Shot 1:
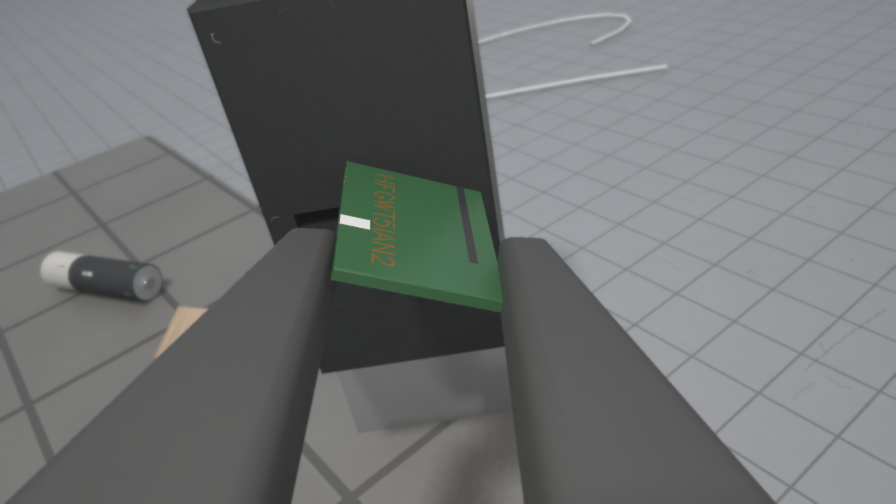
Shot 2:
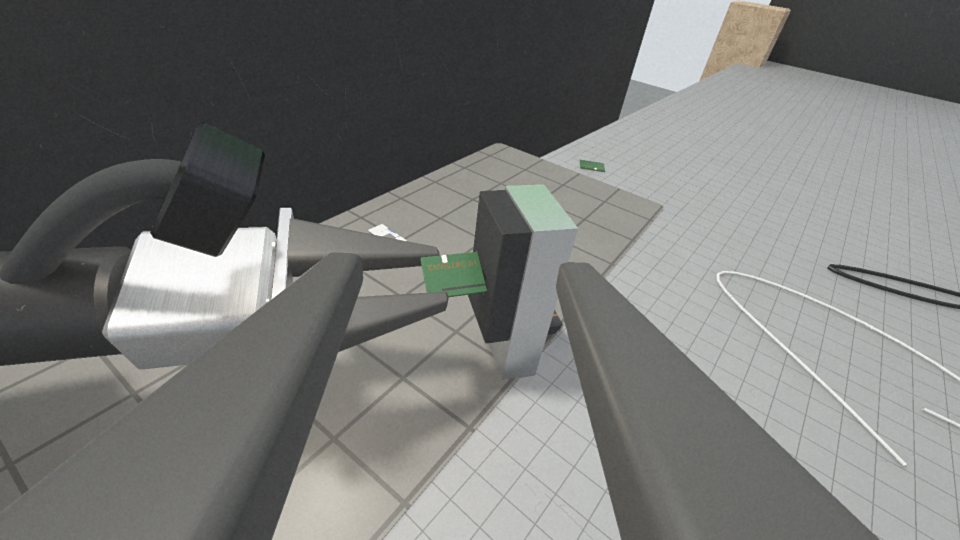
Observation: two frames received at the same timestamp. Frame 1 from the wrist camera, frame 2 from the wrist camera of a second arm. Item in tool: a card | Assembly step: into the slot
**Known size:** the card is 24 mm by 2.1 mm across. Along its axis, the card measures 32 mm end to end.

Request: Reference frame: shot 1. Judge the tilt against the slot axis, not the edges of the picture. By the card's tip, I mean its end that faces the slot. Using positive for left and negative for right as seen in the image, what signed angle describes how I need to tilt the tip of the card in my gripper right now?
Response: -2°

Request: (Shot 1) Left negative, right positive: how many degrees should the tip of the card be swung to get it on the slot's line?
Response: 2°

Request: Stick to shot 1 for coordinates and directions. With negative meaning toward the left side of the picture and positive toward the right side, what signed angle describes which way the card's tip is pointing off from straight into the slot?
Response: -2°

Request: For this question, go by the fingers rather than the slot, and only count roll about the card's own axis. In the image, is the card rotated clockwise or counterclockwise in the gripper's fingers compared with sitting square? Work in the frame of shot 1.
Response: clockwise

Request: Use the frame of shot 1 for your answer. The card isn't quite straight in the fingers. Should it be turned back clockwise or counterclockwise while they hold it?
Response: It should be turned back counterclockwise, 13 degrees.

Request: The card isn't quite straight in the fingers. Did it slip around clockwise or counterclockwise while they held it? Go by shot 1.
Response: It slipped around clockwise, 13 degrees.

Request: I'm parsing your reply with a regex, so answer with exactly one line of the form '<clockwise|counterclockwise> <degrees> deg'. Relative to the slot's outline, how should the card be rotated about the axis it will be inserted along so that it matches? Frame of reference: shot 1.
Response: counterclockwise 26 deg

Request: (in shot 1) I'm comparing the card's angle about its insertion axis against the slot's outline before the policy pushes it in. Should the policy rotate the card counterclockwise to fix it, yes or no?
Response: Yes.

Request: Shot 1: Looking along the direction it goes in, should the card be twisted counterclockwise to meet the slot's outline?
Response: Yes.

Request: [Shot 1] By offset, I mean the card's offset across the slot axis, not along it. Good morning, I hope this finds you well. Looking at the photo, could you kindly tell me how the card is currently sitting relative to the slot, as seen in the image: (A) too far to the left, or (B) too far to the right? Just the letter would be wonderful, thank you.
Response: B

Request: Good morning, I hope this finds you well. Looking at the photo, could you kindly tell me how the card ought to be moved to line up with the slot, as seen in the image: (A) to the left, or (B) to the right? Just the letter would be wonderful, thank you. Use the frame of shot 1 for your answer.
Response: A

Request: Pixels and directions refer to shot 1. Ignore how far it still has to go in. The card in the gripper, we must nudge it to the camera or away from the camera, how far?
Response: Away from the camera, 9 mm.
